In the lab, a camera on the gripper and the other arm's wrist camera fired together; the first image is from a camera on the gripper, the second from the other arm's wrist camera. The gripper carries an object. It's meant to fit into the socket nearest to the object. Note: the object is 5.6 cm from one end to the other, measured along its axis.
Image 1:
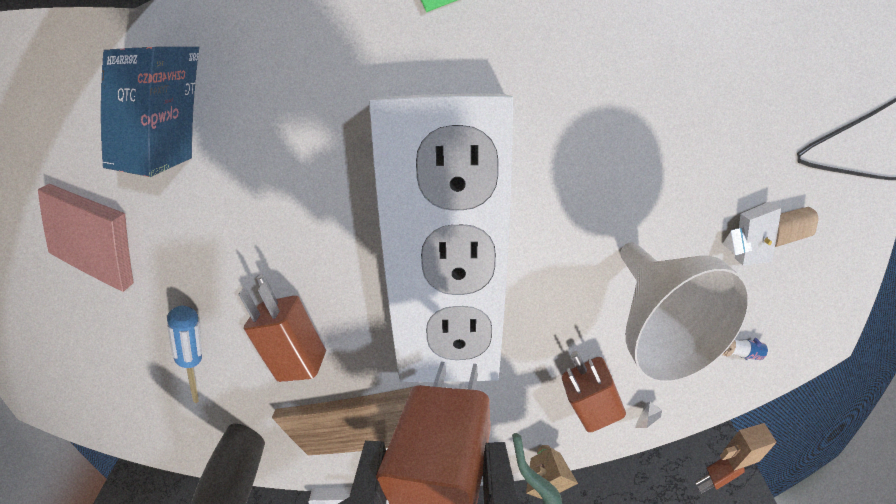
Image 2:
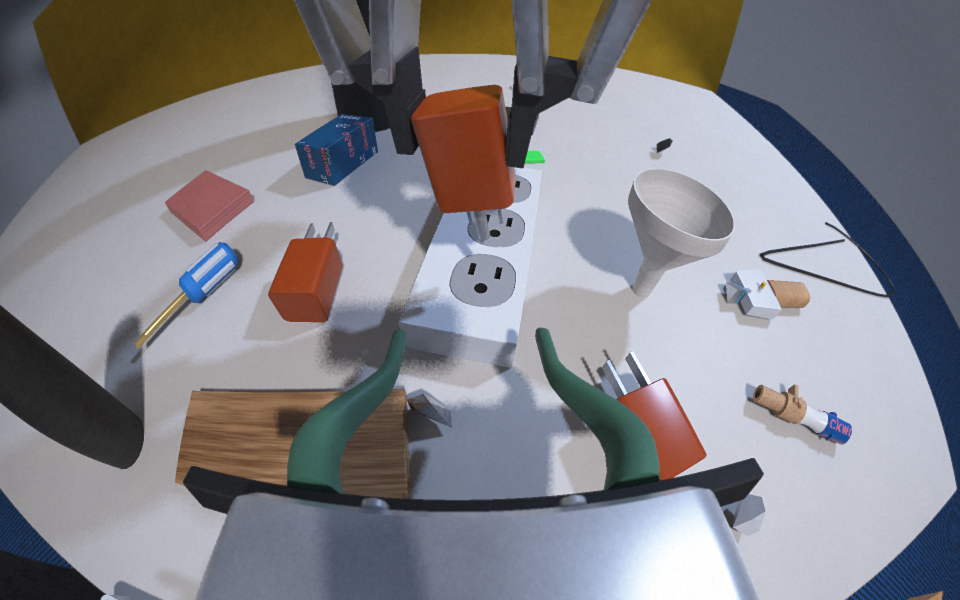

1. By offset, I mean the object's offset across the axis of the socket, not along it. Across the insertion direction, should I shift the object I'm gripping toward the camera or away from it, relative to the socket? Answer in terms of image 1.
I should shift it away from the camera.

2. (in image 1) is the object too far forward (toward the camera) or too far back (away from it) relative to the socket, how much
too far forward, 2 mm

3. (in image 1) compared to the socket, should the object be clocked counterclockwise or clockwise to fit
clockwise

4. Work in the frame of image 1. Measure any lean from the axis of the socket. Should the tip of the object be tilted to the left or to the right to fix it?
The tip should be tilted to the left.

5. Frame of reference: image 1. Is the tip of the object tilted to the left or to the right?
The tip is tilted to the right.

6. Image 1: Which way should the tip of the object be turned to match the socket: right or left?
Left
